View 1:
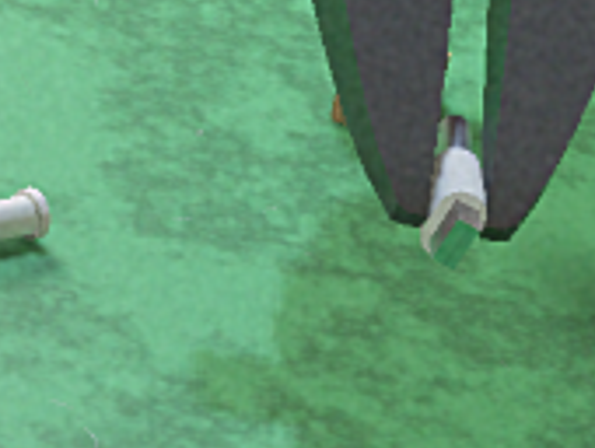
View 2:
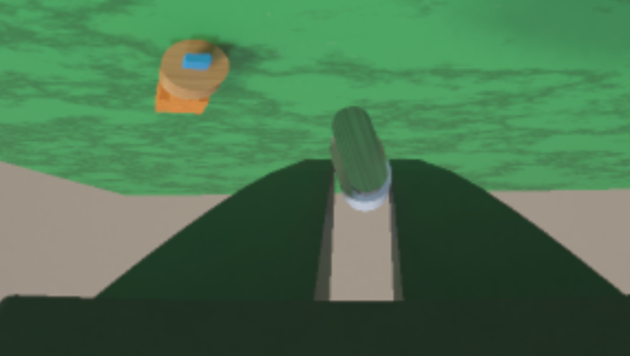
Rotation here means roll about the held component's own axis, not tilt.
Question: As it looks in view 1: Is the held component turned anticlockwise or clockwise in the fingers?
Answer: clockwise
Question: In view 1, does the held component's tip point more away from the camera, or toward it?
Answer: toward
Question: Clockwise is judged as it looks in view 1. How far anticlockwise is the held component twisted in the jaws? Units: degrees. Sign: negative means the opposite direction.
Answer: -18.1
